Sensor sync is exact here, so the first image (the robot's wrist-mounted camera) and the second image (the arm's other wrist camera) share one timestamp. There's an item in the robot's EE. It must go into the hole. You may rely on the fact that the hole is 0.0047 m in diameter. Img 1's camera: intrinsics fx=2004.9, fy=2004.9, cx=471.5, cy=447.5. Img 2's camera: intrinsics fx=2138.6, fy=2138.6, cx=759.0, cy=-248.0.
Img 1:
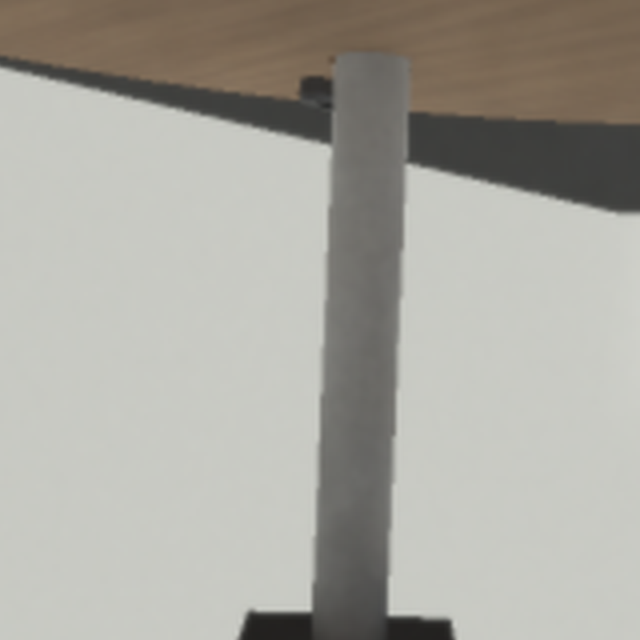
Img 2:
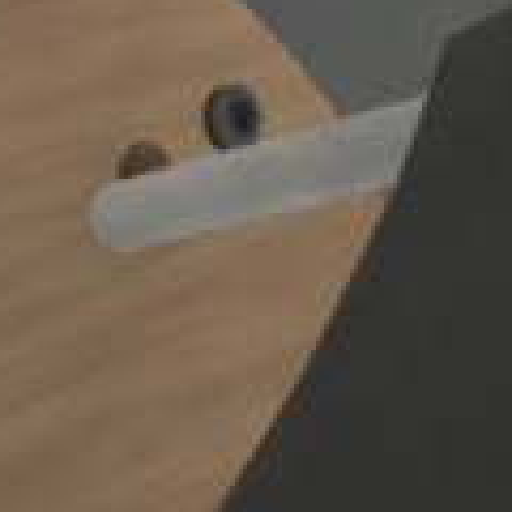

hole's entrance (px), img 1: (369, 65)
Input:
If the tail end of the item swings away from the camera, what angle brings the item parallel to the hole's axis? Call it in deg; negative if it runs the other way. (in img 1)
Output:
0
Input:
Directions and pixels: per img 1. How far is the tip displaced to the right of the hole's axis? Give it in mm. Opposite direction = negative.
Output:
0.2
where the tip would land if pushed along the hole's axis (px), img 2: (114, 218)
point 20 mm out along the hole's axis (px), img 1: (325, 428)
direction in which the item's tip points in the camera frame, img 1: [0.04, -1.00, -0.01]
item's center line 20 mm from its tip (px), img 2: (369, 150)
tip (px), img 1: (373, 59)
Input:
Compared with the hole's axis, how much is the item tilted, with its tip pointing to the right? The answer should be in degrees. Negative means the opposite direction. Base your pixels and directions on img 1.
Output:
-4
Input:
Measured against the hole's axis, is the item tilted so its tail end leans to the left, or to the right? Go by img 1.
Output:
right
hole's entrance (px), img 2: (146, 180)
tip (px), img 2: (117, 217)
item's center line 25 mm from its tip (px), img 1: (353, 529)
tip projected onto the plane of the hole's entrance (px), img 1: (373, 54)
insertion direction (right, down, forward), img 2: [-0.86, 0.22, 0.46]
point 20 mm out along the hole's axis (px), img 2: (408, 133)
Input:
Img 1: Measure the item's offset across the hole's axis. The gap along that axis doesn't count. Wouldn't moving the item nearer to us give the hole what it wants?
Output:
No
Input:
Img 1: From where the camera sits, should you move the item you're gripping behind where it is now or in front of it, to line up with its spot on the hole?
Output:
Behind
